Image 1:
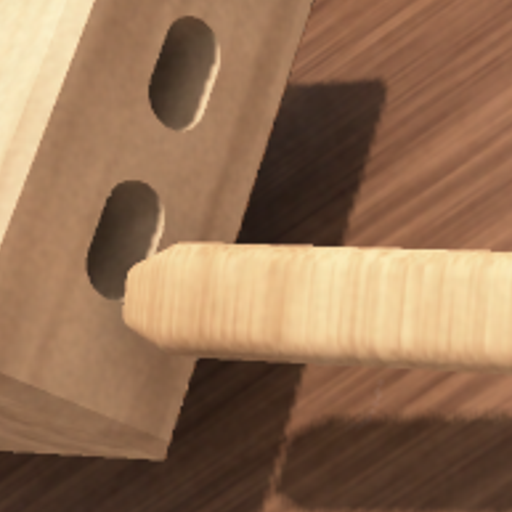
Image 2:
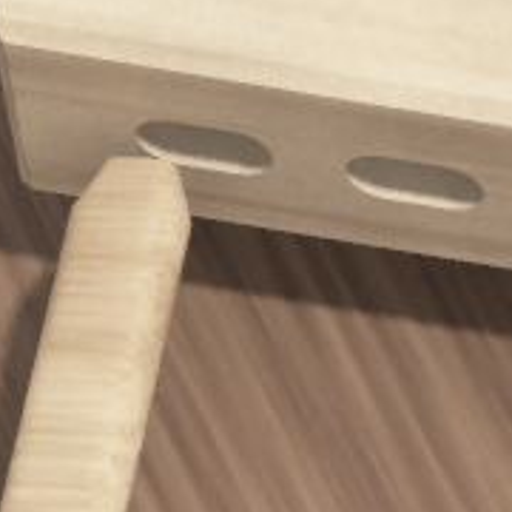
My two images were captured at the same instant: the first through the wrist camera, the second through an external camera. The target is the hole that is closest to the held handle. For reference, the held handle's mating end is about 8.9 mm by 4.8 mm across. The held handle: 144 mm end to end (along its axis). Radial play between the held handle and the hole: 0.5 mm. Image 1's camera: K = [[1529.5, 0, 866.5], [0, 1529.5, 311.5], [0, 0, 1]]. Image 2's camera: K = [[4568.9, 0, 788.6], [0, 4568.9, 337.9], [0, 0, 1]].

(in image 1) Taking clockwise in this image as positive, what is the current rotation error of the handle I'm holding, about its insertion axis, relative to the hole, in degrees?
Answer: -16°
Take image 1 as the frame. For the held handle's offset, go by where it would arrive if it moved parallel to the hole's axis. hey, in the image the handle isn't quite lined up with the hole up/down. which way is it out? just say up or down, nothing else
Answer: down
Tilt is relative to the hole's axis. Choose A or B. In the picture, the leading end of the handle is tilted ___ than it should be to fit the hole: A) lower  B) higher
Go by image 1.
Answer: B
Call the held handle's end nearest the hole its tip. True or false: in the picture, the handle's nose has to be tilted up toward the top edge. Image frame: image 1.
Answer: False
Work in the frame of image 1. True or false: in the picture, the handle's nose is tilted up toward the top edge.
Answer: True
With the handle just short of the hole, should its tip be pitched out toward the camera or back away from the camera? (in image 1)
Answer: Back away from the camera
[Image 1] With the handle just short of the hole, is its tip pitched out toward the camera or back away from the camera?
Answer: Out toward the camera
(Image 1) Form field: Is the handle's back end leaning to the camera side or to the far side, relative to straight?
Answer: The back end leans 6° to the far side.
